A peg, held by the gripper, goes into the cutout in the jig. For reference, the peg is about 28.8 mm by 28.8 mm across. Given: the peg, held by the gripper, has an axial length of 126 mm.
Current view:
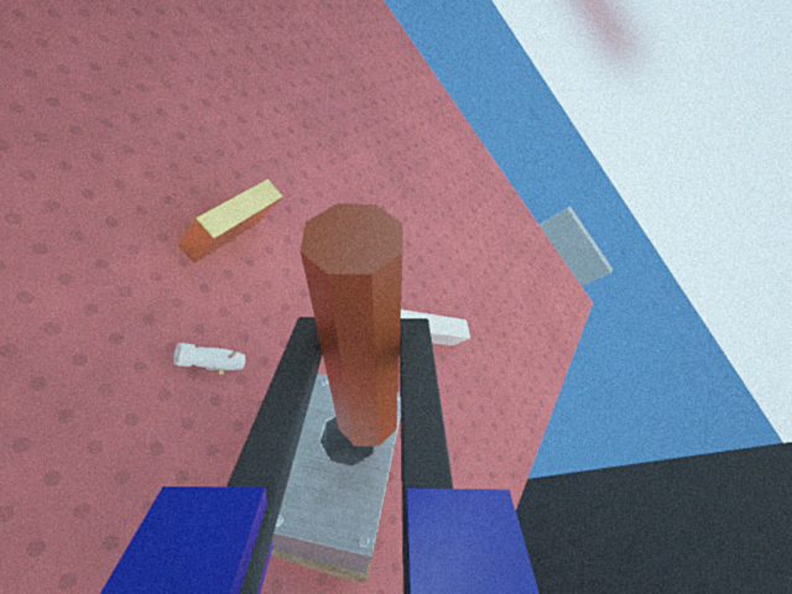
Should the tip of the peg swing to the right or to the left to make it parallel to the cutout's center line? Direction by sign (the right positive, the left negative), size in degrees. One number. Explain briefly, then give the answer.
Tip at (368, 417)
50 mm back along its center line: (364, 368)
If it were straight, that would be at (375, 369)
The difference has a component of 11.2 px to the left
At about 2.4 px/mm, that's 11.2 / 2.4 = 4.7 mm
Its tail end leans asin(4.7 / 50) = 5° that way, so its tip points to the right
Answer: -5
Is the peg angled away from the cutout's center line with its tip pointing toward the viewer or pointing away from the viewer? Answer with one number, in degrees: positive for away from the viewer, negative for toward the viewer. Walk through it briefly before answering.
Tip at (368, 417)
50 mm back along its center line: (364, 368)
If it were straight, that would be at (375, 369)
The difference has a component of 0.9 px away from the viewer
At about 2.12 px/mm, that's 0.9 / 2.12 = 0.4 mm
Its tail end leans asin(0.4 / 50) = 0° that way
Answer: 0
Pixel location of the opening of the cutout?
(348, 437)
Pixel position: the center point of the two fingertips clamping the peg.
(363, 327)
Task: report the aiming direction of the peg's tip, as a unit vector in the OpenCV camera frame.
[-0.01, 0.62, 0.79]
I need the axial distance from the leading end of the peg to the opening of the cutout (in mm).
30.9 mm
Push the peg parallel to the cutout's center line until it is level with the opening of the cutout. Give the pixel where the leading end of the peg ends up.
(365, 440)
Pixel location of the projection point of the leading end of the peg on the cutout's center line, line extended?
(350, 414)
